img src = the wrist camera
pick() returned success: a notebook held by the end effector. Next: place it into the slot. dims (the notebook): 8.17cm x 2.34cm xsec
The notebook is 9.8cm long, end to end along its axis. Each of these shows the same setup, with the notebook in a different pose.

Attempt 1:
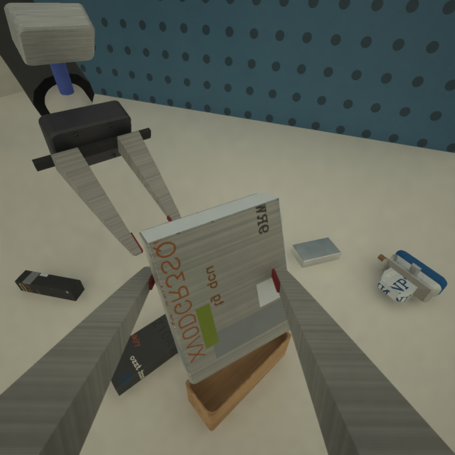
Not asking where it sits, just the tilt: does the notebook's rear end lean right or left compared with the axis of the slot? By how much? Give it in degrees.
15° left

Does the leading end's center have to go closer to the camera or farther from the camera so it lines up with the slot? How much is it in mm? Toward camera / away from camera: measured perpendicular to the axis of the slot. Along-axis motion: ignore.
3.6 mm farther

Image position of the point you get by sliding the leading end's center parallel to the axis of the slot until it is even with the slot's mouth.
[237, 361]

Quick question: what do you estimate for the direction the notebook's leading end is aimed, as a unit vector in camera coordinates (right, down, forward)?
[0.18, 0.91, 0.36]

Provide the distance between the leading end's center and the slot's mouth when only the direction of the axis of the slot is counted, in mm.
27.7

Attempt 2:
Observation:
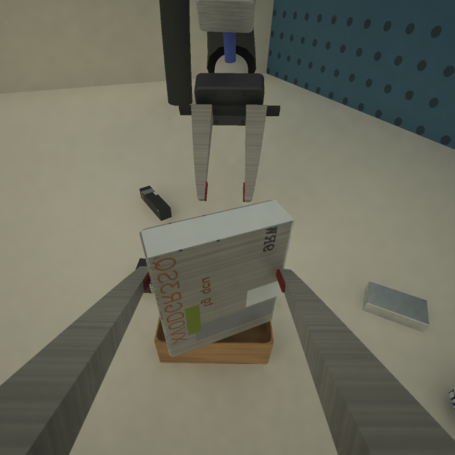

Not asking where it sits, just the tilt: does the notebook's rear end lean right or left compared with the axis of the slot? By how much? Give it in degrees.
1° left

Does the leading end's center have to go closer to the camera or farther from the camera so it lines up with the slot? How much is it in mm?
1.4 mm farther

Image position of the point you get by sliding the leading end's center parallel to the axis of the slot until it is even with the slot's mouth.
[219, 326]

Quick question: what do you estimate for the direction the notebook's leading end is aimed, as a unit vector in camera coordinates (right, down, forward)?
[-0.02, 0.77, 0.64]

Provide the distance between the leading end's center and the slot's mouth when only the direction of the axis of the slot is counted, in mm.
2.8

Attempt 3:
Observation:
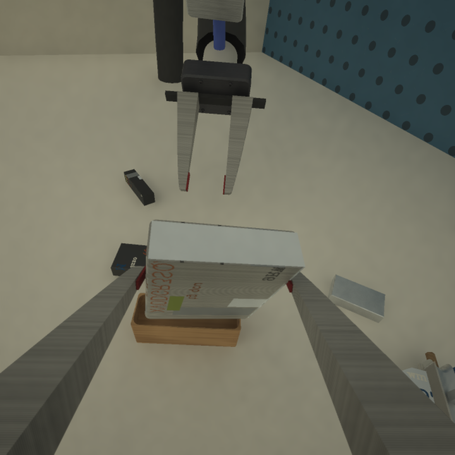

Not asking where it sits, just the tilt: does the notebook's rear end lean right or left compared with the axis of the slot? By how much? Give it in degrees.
8° right

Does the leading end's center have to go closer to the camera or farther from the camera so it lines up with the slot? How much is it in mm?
1.8 mm farther

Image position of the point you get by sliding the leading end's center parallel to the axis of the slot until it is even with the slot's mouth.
[198, 312]

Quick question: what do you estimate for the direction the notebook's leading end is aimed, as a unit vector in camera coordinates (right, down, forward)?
[-0.25, 0.54, 0.81]

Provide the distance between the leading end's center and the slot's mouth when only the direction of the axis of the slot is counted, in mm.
14.3

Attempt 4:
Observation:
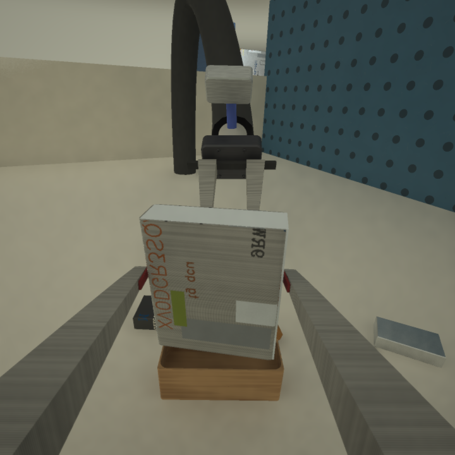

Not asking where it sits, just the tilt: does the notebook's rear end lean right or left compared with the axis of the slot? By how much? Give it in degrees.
1° left

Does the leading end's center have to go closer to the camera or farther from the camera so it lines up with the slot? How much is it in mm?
0.8 mm closer

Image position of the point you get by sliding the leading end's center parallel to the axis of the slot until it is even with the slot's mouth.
[216, 351]

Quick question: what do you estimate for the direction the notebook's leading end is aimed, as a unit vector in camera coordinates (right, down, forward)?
[0.00, 0.89, 0.45]

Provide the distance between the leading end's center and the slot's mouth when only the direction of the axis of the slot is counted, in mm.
12.3

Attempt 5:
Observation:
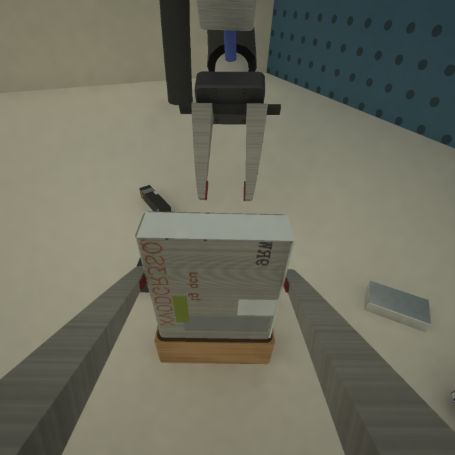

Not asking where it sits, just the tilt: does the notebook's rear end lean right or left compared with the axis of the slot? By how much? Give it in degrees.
0°

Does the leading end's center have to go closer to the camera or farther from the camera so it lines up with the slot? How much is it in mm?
0.0 mm

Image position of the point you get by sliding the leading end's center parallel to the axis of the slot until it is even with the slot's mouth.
[215, 324]

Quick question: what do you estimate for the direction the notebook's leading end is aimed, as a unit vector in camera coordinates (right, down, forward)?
[-0.03, 0.76, 0.65]

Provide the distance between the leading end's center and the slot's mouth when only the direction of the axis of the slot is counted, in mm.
1.2

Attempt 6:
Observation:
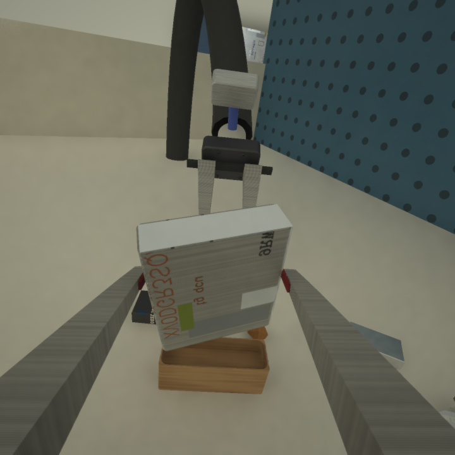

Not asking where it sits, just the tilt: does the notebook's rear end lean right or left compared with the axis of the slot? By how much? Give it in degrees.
4° left

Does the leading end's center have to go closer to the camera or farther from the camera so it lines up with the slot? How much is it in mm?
2.5 mm farther

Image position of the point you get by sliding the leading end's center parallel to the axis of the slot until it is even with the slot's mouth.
[211, 353]

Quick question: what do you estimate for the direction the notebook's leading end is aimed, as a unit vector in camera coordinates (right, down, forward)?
[-0.03, 0.76, 0.65]

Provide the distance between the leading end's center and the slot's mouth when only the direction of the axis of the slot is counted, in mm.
34.7

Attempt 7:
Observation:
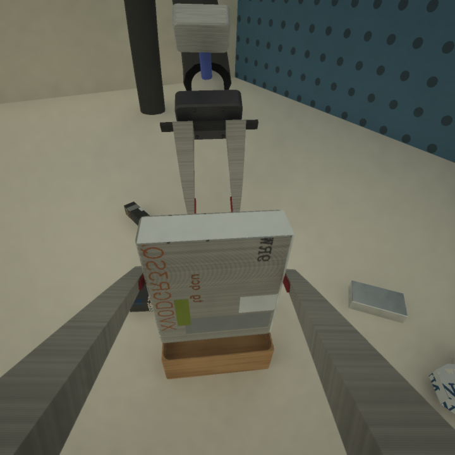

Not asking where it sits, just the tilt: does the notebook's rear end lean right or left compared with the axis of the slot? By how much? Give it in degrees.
0°

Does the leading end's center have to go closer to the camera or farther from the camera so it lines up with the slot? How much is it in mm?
0.1 mm farther

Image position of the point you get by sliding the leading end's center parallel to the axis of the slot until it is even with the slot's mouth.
[215, 338]

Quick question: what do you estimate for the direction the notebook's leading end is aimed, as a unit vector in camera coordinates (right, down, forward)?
[-0.03, 0.76, 0.64]

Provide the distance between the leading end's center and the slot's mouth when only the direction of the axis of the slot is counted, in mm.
21.6
